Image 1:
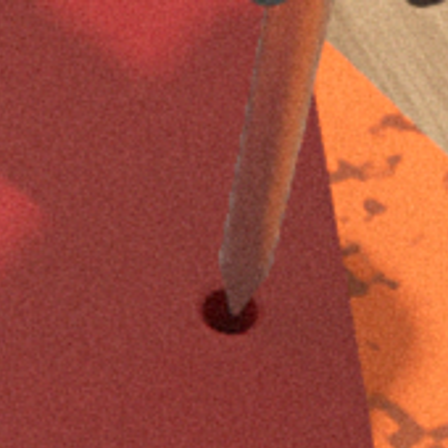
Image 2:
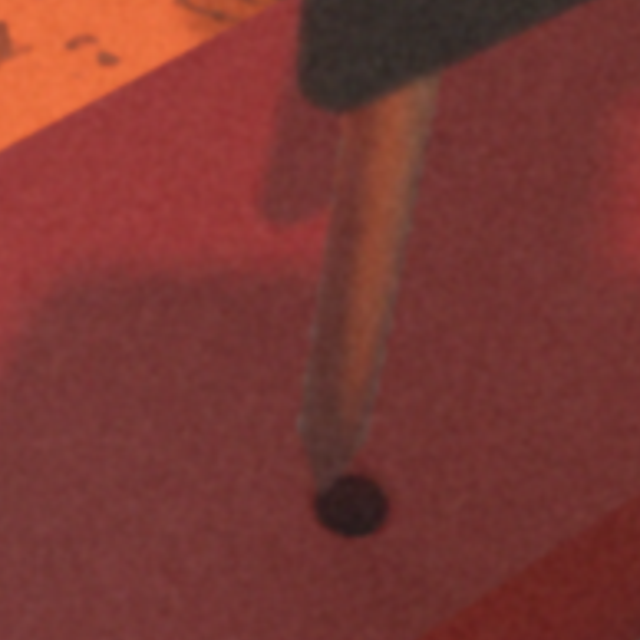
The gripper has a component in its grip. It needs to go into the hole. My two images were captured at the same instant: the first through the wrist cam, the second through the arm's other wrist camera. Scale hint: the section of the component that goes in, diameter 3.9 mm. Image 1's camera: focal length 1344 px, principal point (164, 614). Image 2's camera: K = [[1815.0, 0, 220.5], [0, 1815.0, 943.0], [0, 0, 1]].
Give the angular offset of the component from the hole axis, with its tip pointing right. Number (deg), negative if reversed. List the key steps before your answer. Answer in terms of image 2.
Tip at (322, 490)
20 mm back along its center line: (365, 245)
If it were straight, that would be at (357, 236)
The difference has a component of 9.3 px right
At about 20.76 px/mm, that's 9.3 / 20.76 = 0.4 mm
Its top leans asin(0.4 / 20) = 1° that way, so its tip points left
Answer: -1

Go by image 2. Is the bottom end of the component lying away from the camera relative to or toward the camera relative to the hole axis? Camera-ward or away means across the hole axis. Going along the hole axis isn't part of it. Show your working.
Image 2: tip at (322, 490), hole at (352, 500)
Image 1: tip at (234, 311), hole at (230, 307)
Let g be the gap along the axis, d the offset away from image 2's camera, and s the offset to the right in image 2
s ≈ -1.9 mm
In image 2 it looks 0.3 mm out along the axis: 0.6 g + 0.8 d + 0.01 s = 0.3
In image 1 it looks 0.4 mm across the axis (right is positive): -0.84 d + 0.55 s = 0.4
Solving: g = 2.8 mm, d = -1.7 mm
Answer: toward

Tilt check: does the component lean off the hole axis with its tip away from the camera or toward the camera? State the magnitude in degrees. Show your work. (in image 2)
Tip at (322, 490)
20 mm back along its center line: (365, 245)
If it were straight, that would be at (357, 236)
The difference has a component of 7.9 px toward the camera
At about 16.03 px/mm, that's 7.9 / 16.03 = 0.5 mm
Its top leans asin(0.5 / 20) = 1° that way, so its tip points away from the camera
Answer: 1 degree away

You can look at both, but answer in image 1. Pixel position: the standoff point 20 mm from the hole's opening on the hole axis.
(258, 123)

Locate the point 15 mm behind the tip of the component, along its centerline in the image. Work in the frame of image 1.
(263, 176)

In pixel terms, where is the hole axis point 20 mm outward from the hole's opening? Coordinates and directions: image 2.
(392, 257)

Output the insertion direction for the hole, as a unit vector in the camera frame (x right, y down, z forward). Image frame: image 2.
[-0.03, 0.38, 0.92]

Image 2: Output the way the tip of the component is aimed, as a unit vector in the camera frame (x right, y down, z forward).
[-0.05, 0.36, 0.93]

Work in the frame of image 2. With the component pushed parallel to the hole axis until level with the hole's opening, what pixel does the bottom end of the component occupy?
(318, 518)

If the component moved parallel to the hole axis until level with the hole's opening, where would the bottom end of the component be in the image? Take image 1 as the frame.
(231, 332)
